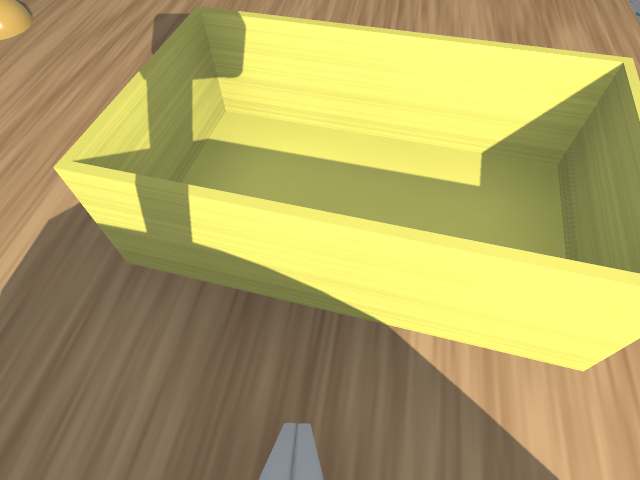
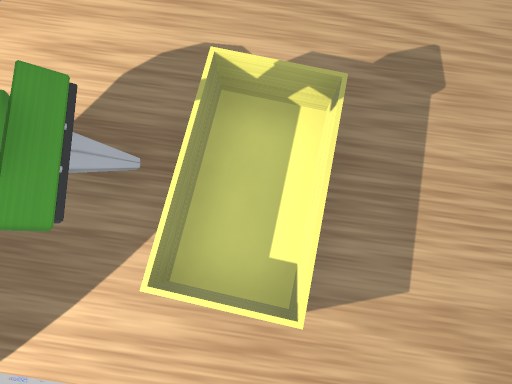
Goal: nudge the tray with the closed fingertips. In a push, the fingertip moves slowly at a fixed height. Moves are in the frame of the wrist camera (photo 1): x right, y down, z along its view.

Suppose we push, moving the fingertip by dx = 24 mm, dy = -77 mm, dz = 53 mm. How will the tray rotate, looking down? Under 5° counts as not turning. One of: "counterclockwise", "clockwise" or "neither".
neither

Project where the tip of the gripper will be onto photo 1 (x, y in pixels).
(357, 209)

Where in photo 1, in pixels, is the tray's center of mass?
(364, 179)
